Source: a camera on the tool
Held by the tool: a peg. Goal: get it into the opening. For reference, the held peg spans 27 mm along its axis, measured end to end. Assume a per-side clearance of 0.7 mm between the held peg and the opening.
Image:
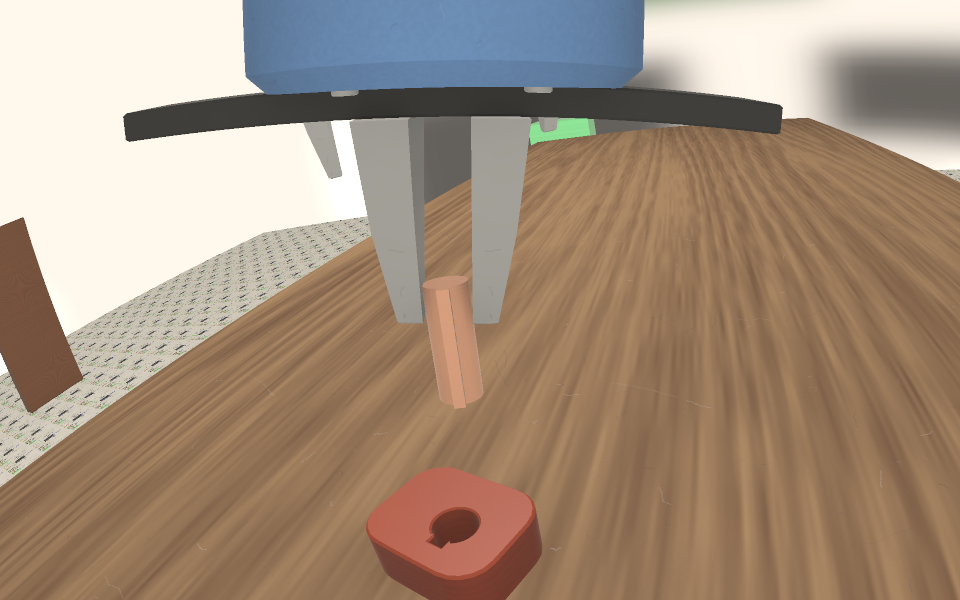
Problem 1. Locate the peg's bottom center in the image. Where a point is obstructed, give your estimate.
(461, 394)
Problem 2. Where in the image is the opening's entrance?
(454, 524)
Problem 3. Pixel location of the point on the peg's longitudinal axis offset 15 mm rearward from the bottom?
(452, 333)
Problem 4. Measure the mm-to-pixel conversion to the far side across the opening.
2.8
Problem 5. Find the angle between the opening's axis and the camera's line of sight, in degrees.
47
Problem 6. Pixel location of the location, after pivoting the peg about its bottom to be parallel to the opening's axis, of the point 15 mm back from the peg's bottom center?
(447, 336)
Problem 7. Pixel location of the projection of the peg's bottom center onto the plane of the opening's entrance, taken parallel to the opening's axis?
(483, 482)
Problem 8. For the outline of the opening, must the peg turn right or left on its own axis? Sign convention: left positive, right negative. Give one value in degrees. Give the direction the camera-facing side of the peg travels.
38
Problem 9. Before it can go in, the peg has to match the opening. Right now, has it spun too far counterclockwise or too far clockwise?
counterclockwise
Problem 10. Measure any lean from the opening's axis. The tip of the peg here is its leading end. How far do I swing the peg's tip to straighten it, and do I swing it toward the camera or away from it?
4°, away from the camera
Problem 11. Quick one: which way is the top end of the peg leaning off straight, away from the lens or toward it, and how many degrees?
Away from the lens, 4°
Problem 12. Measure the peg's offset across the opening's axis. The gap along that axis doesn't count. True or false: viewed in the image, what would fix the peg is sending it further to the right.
False
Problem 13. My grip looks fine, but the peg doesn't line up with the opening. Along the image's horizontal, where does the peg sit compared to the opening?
To the right of it.
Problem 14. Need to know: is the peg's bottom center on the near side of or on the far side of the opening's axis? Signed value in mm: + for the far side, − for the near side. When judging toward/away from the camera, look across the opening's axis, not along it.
13
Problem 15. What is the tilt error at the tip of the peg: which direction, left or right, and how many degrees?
Left, 5°
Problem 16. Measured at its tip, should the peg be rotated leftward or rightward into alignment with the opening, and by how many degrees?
Rightward, 5°
